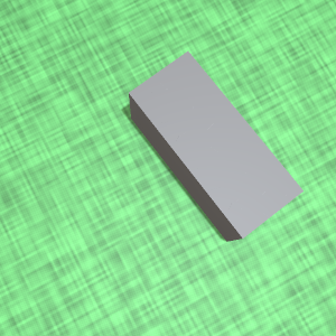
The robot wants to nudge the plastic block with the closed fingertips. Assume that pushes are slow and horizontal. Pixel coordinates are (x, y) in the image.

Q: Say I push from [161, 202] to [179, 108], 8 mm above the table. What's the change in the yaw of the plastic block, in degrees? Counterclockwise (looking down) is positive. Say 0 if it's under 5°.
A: -33
